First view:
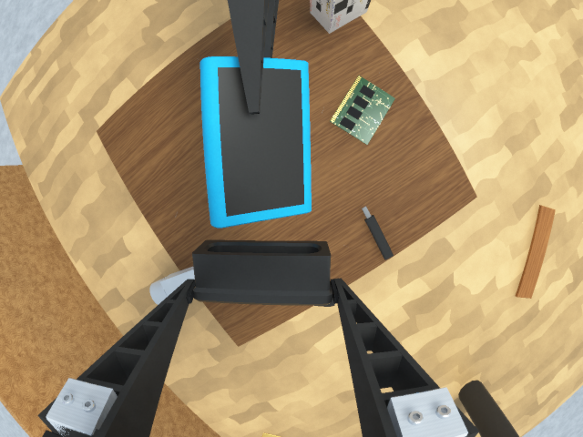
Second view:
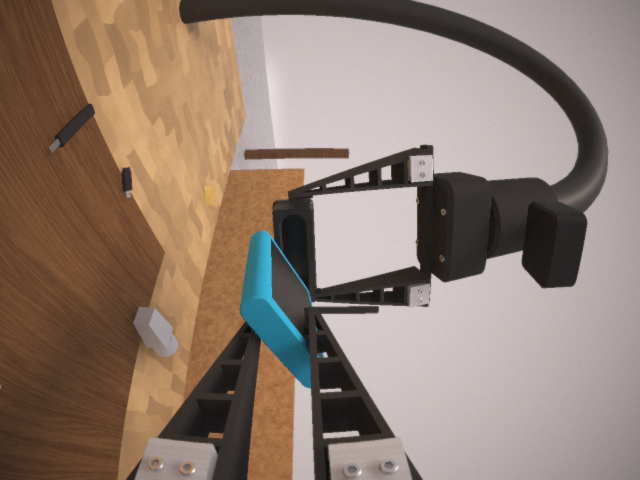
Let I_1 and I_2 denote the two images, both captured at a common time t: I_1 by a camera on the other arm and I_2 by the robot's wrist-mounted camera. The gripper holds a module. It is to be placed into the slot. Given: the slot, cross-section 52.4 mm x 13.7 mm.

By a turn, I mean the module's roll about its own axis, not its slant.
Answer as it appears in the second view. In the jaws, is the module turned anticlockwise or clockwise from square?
Anticlockwise
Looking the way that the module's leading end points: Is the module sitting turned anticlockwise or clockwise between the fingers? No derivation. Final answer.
Anticlockwise
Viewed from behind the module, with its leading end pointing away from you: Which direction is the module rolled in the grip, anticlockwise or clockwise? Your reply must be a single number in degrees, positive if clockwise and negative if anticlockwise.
-28
